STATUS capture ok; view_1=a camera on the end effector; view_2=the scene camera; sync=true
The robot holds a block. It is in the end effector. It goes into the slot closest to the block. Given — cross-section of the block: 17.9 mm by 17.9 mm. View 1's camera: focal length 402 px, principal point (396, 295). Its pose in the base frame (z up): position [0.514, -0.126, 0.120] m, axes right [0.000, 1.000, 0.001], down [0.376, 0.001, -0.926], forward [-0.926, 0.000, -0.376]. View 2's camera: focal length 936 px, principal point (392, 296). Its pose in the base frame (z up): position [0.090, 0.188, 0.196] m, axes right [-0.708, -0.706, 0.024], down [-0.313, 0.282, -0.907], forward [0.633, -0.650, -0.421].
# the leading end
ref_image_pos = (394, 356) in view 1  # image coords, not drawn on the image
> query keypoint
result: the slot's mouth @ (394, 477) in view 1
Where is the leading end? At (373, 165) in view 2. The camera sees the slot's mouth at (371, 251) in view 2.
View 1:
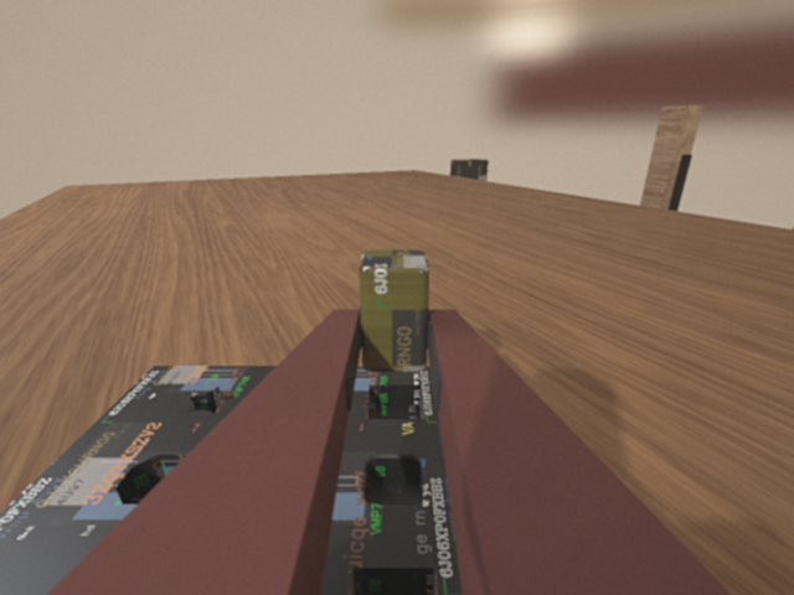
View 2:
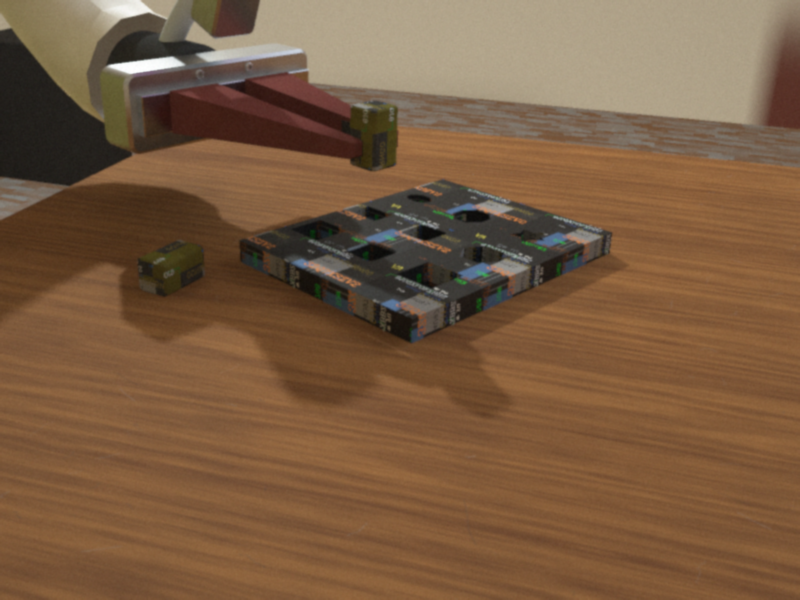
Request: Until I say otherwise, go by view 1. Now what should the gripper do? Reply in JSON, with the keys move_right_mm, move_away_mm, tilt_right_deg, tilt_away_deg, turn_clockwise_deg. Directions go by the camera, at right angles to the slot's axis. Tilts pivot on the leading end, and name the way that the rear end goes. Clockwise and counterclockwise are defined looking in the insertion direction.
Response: {"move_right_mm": -0.2, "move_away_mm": -0.5, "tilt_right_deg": 0, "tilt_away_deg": 0, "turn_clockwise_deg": 0}
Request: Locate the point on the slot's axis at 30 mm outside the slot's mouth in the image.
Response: (394, 403)
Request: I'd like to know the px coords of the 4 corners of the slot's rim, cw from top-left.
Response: (367, 456), (421, 456), (424, 501), (363, 501)
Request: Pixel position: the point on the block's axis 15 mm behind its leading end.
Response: (394, 309)
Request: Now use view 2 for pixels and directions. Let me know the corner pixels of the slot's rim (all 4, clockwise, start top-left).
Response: (345, 250), (371, 241), (397, 251), (370, 261)
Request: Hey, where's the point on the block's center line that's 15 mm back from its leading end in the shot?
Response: (373, 135)
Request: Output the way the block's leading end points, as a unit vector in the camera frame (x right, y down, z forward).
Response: [-0.03, 0.91, 0.42]
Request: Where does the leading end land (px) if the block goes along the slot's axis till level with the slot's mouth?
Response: (371, 251)
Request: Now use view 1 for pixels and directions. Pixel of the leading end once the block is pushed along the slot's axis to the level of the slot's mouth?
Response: (394, 476)
